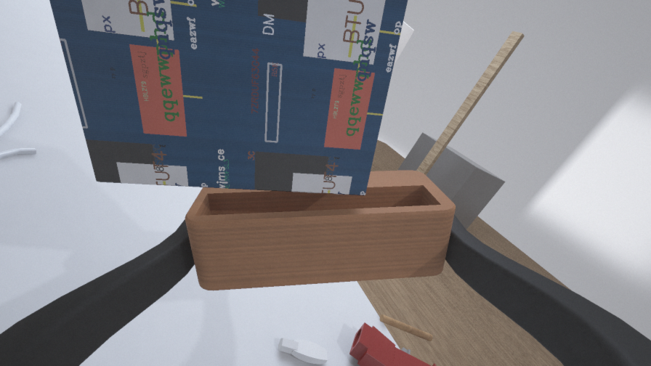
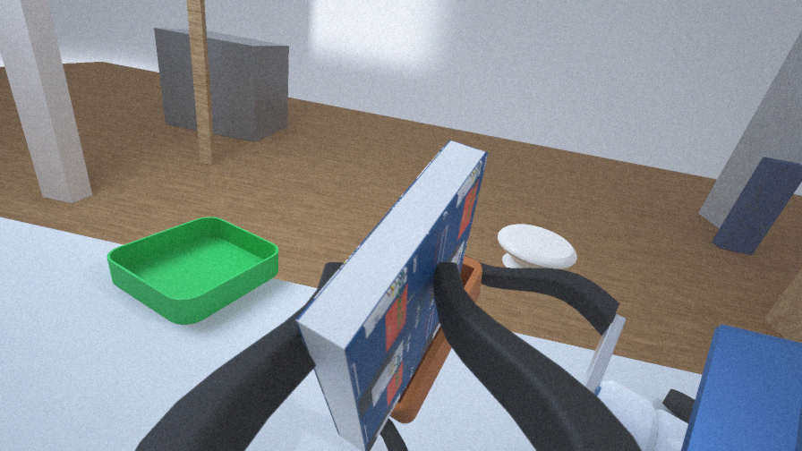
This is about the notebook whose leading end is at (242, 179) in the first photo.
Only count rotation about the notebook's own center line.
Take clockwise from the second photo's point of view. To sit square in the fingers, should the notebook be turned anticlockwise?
yes

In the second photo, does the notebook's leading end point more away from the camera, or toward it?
away
